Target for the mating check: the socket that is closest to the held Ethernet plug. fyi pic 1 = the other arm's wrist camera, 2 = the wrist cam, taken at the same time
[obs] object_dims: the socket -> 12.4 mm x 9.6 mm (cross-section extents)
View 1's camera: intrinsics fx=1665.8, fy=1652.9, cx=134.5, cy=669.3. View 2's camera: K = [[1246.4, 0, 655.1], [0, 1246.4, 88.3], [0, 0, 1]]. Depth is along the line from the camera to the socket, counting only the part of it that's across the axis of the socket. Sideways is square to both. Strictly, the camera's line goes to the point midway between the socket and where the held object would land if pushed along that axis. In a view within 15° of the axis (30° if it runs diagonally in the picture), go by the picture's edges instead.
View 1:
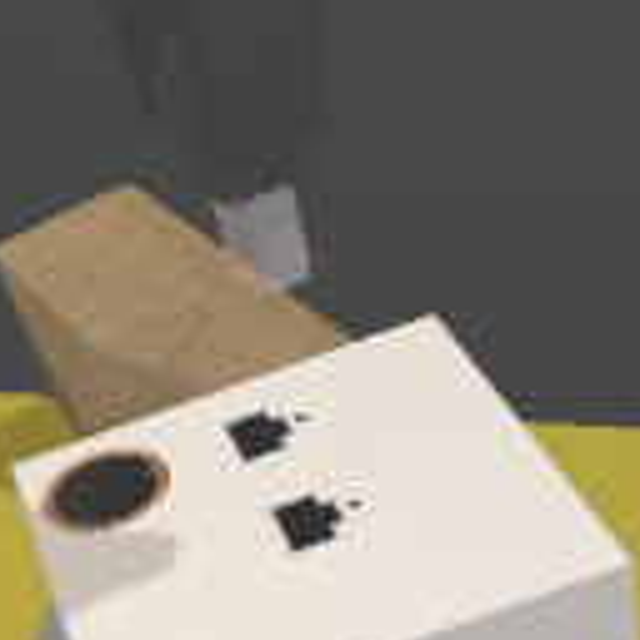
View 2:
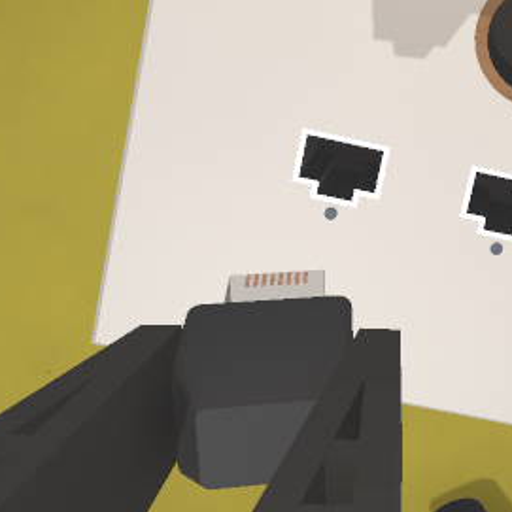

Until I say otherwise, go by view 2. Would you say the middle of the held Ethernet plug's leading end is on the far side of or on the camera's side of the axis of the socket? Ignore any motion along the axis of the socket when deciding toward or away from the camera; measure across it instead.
Far side
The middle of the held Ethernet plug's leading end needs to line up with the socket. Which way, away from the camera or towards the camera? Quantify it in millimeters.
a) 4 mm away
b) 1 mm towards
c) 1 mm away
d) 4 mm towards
d
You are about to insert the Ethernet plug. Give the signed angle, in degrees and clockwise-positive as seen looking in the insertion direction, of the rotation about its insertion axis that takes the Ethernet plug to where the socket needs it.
+13°
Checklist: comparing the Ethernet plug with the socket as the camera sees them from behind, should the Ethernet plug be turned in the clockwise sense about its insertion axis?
Yes
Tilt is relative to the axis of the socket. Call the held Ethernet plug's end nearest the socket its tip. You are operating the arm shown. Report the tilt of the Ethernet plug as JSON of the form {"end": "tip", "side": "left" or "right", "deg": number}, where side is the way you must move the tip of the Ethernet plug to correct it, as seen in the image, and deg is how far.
{"end": "tip", "side": "right", "deg": 9}
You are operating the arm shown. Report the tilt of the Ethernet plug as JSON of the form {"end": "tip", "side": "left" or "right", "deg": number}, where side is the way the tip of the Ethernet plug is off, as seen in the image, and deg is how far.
{"end": "tip", "side": "left", "deg": 9}
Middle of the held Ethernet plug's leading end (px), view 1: (271, 279)
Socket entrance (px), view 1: (303, 523)
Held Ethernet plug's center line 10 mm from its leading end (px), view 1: (253, 214)
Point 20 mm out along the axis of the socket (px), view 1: (279, 424)
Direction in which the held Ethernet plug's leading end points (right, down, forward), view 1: [0.28, 0.80, 0.53]
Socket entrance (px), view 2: (341, 163)
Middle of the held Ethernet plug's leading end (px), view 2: (278, 295)
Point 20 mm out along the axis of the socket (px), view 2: (318, 204)
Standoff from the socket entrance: 45 mm
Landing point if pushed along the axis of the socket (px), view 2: (337, 185)
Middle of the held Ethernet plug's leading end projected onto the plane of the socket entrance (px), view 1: (325, 515)
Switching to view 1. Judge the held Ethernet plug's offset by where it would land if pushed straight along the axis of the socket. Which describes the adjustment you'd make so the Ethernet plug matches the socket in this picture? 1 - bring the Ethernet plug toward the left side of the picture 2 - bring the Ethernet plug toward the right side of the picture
1
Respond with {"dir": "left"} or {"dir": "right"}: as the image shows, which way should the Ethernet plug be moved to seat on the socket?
{"dir": "left"}
